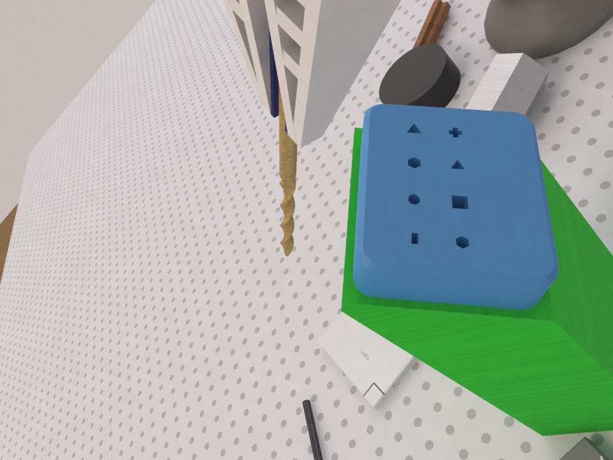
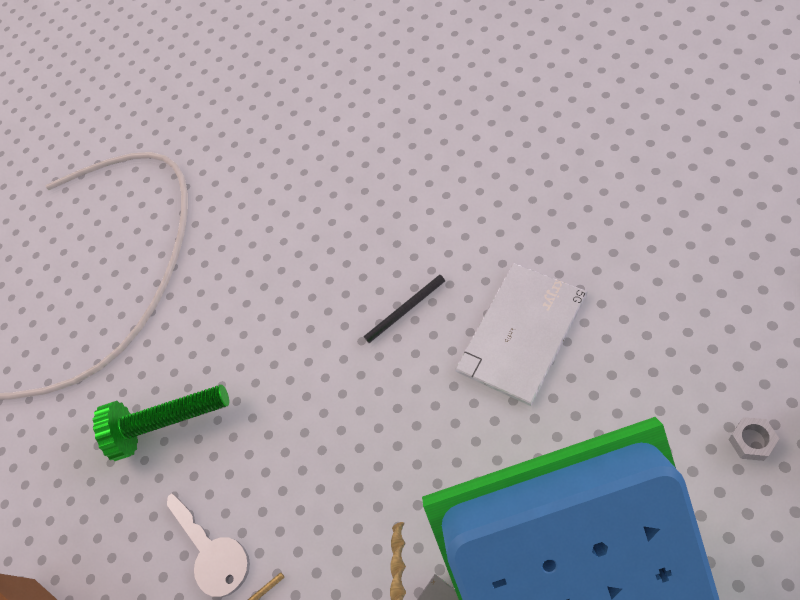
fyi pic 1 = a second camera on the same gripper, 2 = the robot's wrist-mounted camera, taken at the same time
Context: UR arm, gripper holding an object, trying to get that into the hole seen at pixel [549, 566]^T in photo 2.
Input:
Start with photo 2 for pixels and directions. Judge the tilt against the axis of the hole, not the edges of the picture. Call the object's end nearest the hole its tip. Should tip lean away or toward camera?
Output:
away
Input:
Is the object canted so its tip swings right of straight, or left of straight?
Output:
Right
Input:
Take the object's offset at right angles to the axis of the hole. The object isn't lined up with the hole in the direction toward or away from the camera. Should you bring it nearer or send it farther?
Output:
Farther
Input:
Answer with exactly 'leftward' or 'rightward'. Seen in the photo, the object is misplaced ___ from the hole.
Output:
leftward
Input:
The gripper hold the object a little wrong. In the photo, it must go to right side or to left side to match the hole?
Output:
Right side
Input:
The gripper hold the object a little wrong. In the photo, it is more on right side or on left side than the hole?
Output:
Left side
